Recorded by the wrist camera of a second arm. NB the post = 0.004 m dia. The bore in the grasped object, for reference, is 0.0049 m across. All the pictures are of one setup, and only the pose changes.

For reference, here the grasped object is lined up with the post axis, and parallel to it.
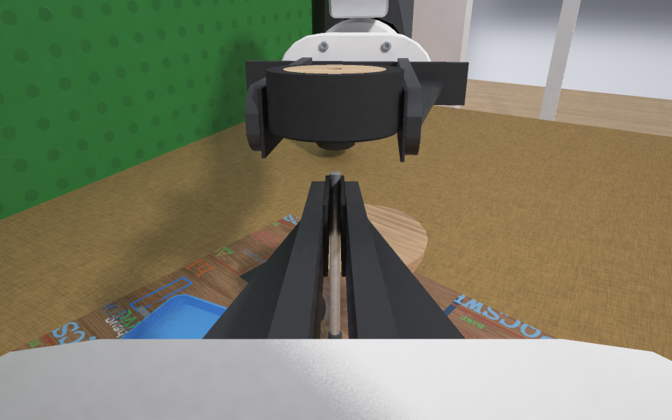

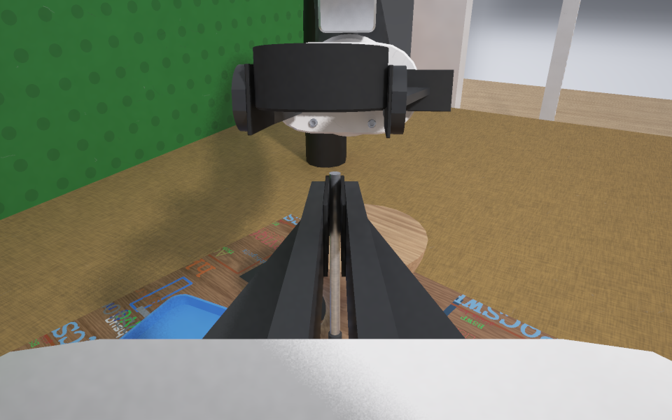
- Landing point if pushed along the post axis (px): (322, 170)

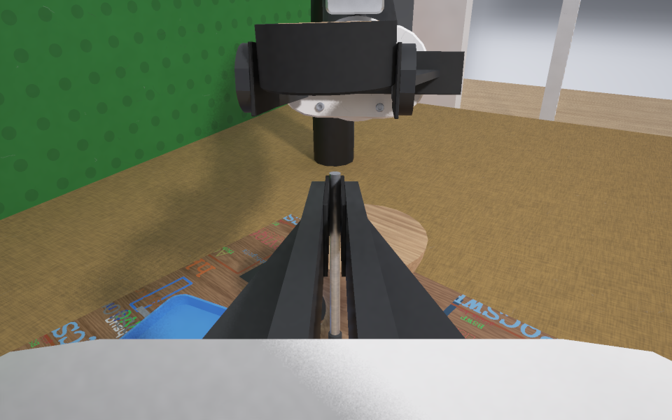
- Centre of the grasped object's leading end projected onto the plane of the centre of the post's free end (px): (328, 172)

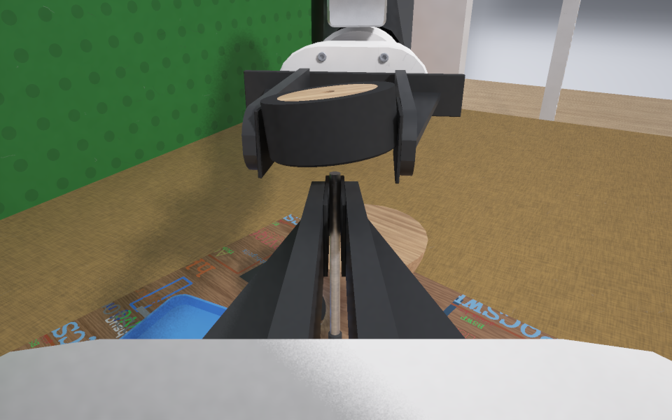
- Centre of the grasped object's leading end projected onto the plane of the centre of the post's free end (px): (334, 173)

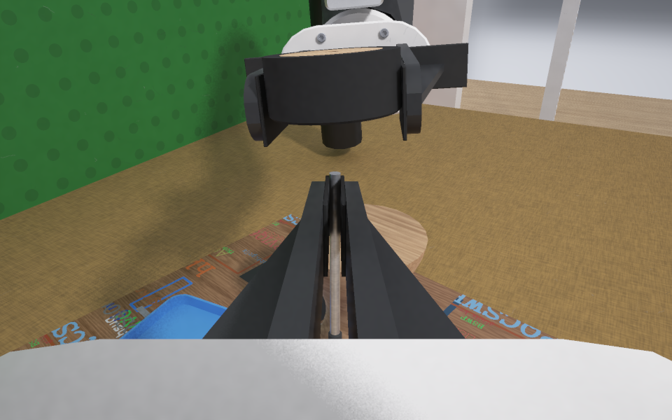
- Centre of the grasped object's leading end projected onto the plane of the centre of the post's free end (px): (335, 172)

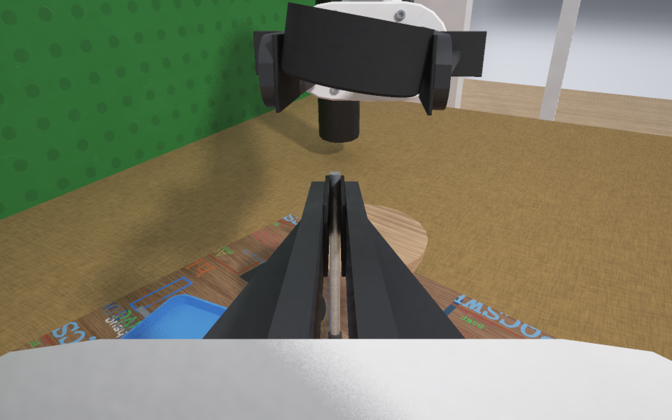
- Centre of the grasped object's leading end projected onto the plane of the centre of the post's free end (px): (348, 176)

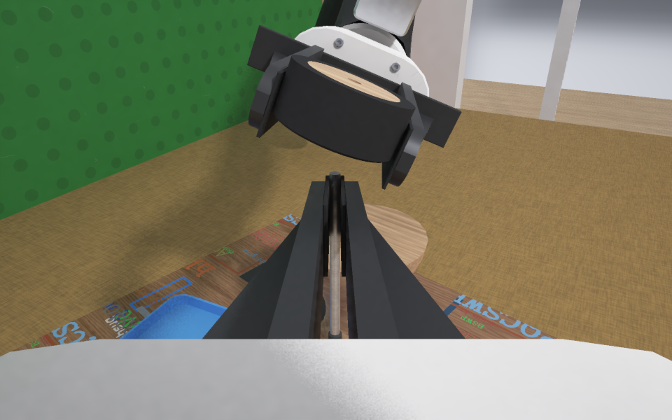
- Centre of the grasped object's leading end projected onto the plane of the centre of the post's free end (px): (333, 170)

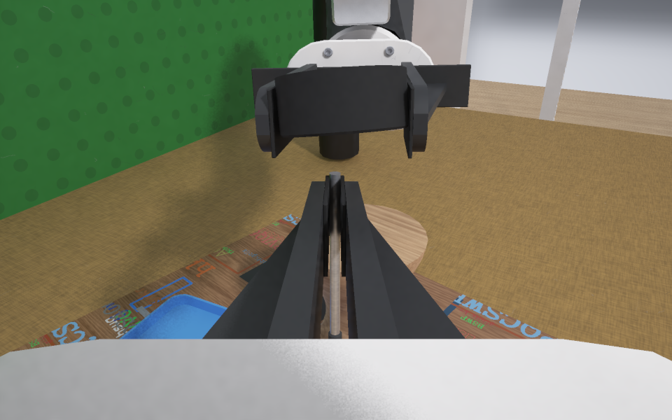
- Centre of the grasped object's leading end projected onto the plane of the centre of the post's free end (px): (344, 170)
